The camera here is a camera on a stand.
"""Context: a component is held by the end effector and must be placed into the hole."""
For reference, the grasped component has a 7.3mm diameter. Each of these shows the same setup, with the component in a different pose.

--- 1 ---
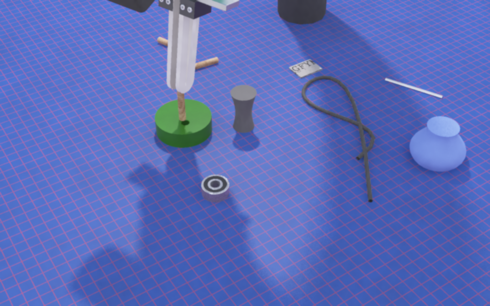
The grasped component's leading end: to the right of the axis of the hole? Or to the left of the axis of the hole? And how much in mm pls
2 mm left
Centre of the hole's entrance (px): (185,122)
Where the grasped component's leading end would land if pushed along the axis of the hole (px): (182,119)

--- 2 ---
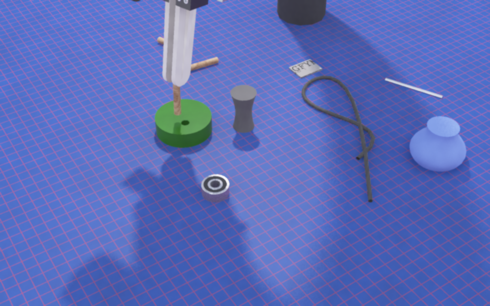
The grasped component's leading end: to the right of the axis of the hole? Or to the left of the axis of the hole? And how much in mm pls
7 mm left
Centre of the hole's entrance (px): (185,122)
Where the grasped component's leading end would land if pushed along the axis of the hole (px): (178,120)

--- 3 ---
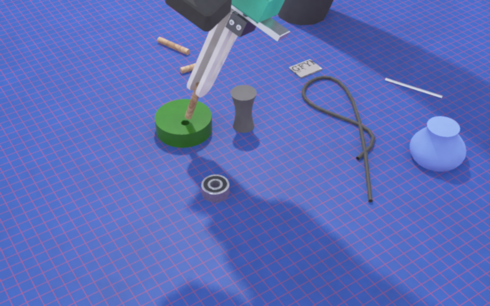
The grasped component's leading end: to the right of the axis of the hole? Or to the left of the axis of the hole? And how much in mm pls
4 mm right
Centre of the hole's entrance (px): (185,122)
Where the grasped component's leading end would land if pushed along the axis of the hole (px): (188,121)

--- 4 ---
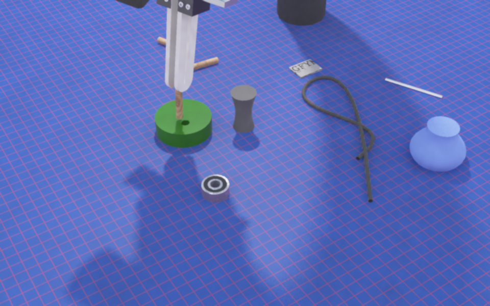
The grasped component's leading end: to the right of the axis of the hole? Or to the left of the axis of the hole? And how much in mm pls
5 mm left
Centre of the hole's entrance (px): (185,122)
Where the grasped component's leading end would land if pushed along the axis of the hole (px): (179,120)

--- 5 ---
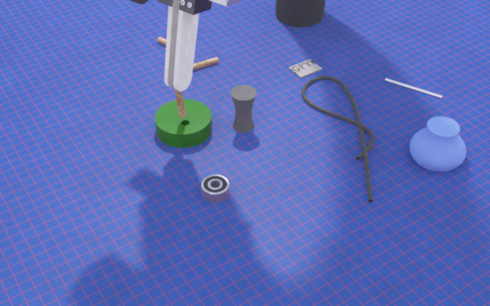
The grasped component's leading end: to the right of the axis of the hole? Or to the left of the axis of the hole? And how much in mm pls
2 mm left
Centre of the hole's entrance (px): (185,122)
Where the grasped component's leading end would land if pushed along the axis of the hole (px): (183,120)

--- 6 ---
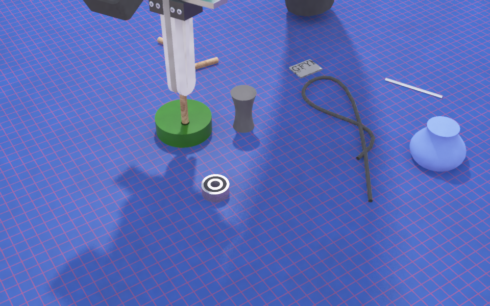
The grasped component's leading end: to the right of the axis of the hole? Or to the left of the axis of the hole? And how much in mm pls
0 mm
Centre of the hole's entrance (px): (185,122)
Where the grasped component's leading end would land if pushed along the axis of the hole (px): (185,122)

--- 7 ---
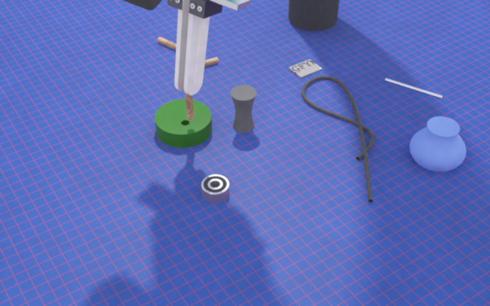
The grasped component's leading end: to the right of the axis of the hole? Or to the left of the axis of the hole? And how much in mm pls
6 mm right
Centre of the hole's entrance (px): (185,122)
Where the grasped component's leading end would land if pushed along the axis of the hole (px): (191,126)

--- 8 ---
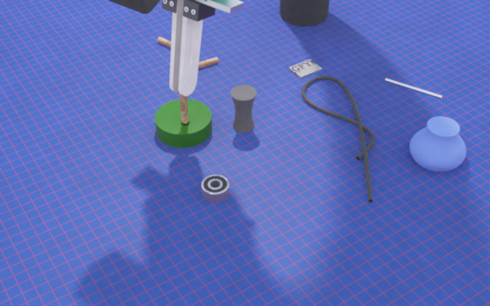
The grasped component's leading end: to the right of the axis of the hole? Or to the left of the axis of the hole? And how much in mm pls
0 mm
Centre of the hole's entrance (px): (185,122)
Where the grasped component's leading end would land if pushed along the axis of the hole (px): (185,122)
